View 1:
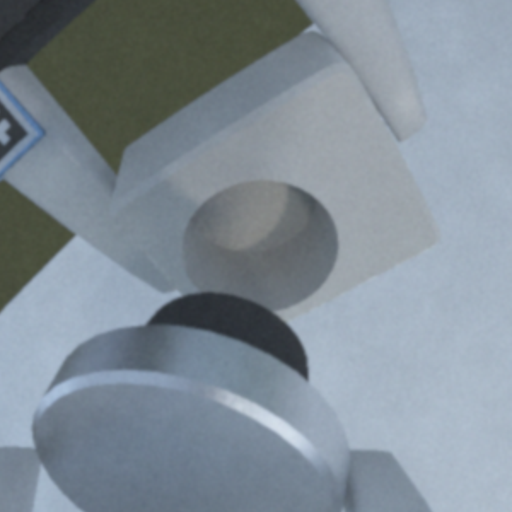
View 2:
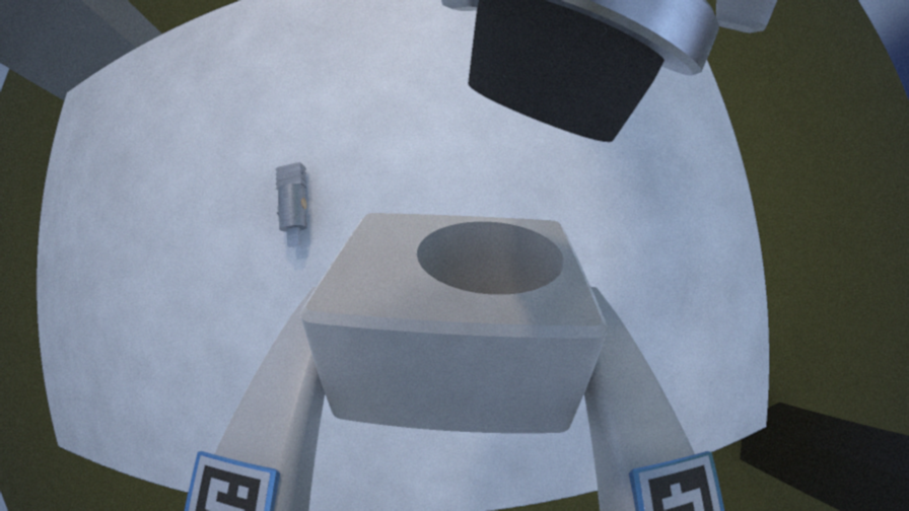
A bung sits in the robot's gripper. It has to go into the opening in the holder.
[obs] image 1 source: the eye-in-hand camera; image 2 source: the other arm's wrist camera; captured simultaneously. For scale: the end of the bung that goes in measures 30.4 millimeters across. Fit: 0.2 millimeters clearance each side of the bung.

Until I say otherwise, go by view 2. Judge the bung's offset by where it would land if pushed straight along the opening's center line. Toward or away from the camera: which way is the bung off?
Toward the camera
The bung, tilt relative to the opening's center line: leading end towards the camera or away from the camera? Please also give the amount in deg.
Away, 5°
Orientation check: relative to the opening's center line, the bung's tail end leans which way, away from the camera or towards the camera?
Towards
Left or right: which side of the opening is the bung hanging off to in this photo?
right
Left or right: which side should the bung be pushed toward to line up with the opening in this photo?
left
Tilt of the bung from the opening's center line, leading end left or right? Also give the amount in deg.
Left, 16°
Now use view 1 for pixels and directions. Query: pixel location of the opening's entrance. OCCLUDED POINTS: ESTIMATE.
(260, 251)
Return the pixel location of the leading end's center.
(225, 358)
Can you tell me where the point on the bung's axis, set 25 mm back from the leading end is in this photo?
(178, 490)
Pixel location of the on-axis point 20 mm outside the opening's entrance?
(270, 314)
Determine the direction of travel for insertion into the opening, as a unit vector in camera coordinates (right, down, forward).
[0.01, -0.70, 0.71]
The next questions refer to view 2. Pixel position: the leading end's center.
(542, 107)
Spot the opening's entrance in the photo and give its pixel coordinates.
(490, 251)
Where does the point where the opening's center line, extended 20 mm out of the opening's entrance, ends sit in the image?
(497, 157)
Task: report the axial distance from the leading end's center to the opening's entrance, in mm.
30.4 mm
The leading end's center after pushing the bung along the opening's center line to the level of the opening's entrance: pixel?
(526, 263)
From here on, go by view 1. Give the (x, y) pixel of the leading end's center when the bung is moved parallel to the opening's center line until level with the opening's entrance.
(219, 253)
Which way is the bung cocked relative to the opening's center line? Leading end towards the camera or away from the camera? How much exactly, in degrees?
Towards, 1°
